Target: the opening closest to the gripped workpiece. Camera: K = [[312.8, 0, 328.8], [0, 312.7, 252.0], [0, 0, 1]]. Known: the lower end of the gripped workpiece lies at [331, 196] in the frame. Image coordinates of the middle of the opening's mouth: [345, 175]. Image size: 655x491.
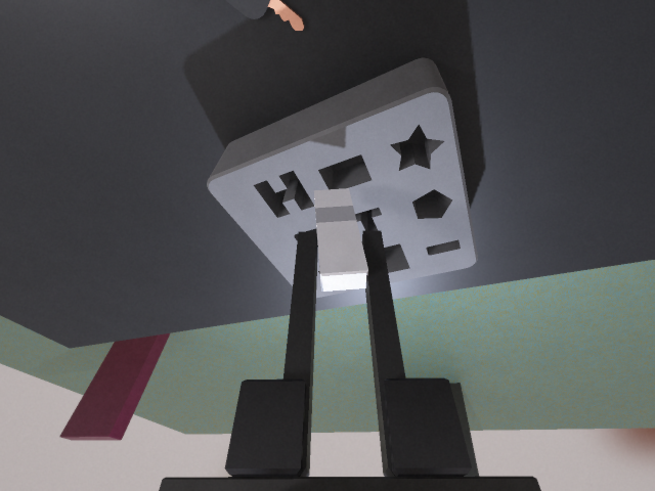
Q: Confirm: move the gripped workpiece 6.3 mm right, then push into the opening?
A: Not yet. Tilt the gripped workpiece's rear end 8.4 degrees left and 6.5 degrees away from the camera, pivoting on its tip. Twist it 23.0 degrees counterclockwise, as seen from its rear end. Then make that move, and push it straight in.

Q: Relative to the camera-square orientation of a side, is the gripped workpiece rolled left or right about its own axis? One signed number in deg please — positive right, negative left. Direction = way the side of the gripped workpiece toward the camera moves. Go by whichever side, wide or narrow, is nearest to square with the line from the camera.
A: 6.2

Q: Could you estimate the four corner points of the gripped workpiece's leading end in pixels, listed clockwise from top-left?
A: [315, 191], [347, 188], [347, 202], [316, 204]

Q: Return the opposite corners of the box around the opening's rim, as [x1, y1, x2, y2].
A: [318, 154, 372, 193]

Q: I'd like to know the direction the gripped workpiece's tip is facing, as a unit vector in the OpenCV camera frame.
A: [-0.08, -0.66, 0.74]

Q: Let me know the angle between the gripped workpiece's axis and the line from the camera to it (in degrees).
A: 31.9

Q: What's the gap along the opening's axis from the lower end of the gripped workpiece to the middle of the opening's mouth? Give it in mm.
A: 17.9 mm

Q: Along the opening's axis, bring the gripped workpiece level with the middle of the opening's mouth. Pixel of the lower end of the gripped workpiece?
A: [333, 177]
